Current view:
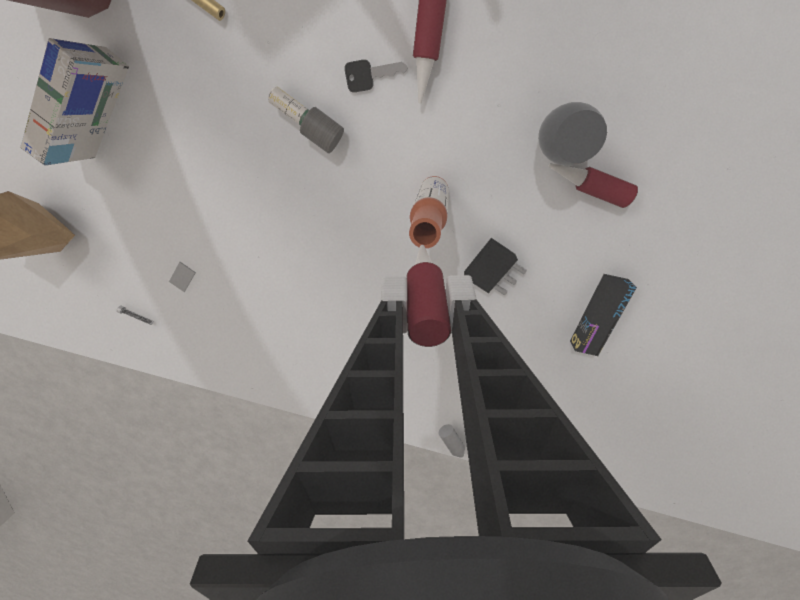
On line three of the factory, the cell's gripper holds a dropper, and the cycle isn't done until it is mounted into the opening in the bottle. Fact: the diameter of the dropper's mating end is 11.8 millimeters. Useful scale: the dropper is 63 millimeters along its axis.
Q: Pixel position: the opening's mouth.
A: (424, 233)
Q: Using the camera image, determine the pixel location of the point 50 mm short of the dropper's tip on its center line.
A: (427, 310)
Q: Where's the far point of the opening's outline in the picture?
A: (422, 244)
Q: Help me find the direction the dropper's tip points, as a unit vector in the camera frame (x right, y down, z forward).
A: [0.00, -0.64, 0.77]
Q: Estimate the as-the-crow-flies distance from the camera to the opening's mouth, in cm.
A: 19.7 cm
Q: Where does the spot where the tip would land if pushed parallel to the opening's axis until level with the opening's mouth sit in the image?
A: (423, 242)
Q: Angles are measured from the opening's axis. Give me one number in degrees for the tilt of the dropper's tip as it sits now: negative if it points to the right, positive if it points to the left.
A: +9°
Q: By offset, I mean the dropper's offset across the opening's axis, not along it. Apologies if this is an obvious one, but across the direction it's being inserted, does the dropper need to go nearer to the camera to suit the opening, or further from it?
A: nearer
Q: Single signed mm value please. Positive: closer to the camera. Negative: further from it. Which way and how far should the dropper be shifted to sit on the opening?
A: 5.0
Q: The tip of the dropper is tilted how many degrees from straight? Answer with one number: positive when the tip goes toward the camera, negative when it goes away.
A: +10°
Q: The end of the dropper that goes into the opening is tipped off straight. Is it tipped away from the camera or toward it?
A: toward
